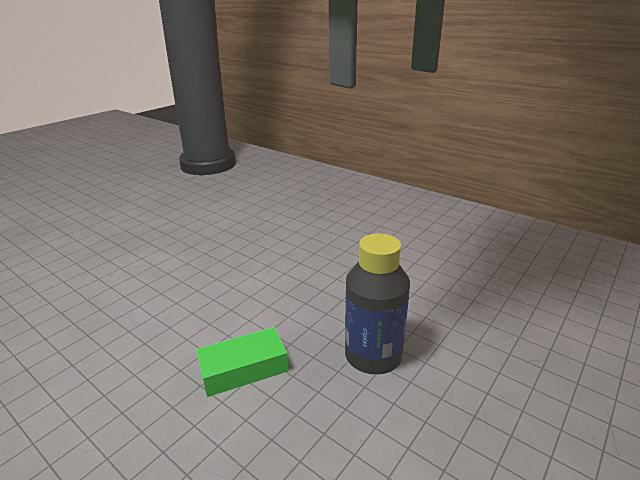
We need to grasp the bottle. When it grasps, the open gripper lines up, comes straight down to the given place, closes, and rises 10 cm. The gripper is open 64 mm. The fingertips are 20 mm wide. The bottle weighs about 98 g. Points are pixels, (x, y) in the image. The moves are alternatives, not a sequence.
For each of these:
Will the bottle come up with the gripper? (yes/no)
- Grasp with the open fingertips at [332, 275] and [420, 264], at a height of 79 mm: yes
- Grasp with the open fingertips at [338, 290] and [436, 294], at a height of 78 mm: no
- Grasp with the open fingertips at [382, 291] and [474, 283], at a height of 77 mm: no
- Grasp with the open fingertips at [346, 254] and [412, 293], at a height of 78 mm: yes
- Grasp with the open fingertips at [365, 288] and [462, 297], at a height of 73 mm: no
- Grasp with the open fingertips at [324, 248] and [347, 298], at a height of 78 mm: no
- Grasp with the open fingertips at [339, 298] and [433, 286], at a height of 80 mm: no
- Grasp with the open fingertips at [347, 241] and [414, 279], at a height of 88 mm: yes
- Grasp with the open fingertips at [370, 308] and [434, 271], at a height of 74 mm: no
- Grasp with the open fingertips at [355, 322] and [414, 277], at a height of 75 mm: no
